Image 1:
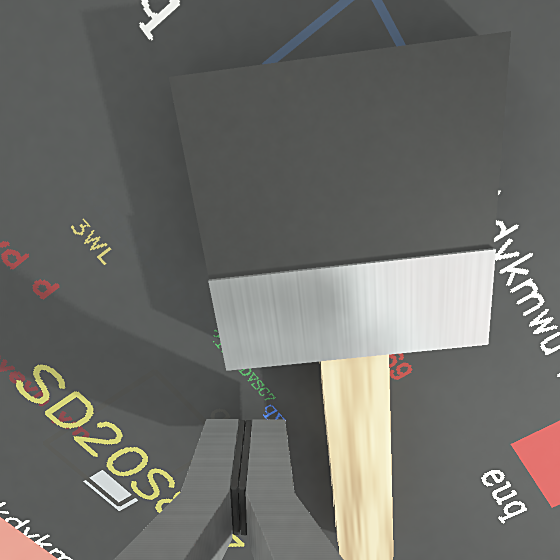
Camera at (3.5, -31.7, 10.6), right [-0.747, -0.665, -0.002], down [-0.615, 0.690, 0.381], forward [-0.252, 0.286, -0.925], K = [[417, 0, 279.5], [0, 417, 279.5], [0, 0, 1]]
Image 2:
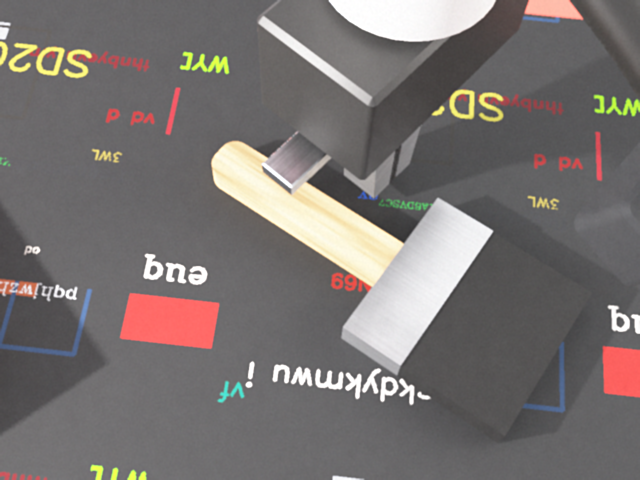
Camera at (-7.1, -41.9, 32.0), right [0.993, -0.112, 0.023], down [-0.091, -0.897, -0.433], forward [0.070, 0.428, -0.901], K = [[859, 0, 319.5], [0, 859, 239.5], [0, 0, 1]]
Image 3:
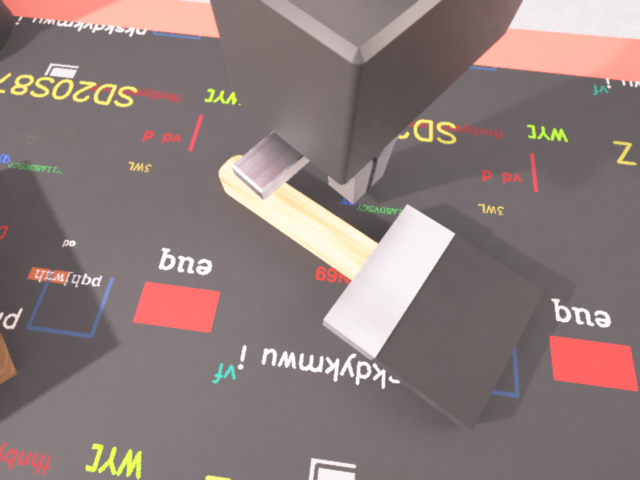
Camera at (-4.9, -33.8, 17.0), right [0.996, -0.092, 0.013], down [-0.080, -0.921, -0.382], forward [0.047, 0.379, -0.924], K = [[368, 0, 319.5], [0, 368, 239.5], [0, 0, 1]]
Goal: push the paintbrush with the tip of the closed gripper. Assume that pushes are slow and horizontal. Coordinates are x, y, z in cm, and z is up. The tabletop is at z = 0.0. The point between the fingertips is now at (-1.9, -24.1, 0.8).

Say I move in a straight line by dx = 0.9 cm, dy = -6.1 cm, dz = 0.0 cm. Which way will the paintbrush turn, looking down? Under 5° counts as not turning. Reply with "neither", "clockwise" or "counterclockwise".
neither
